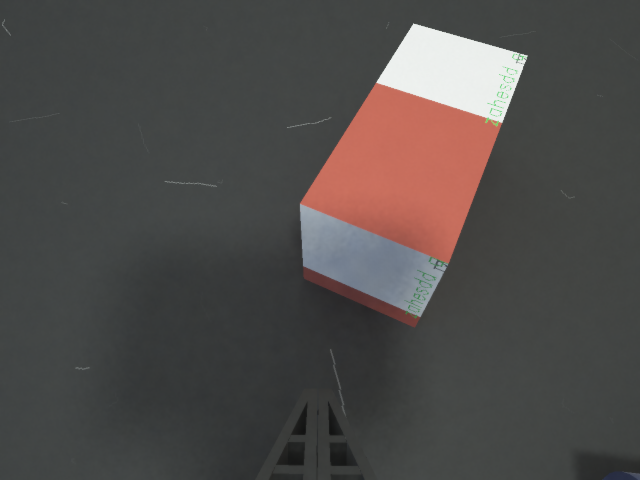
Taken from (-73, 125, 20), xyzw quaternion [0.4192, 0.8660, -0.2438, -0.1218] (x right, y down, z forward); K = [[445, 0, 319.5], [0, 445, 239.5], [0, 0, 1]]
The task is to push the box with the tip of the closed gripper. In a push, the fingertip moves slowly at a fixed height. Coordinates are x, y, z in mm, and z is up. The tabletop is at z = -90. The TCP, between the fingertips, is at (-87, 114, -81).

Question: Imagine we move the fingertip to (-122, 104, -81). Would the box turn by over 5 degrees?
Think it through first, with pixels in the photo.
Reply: The push goes from (317, 415) to (372, 275).
In the photo, it goes mostly up.
The center of mass is at (414, 168). Projected to the push's height, it's at (408, 188).
The push's line passes through the center of mass.
Pushing up, through the center of mass, slides it with almost no turn.
Answer: No.

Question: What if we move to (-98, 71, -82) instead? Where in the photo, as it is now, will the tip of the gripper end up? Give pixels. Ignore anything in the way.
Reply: (210, 271)
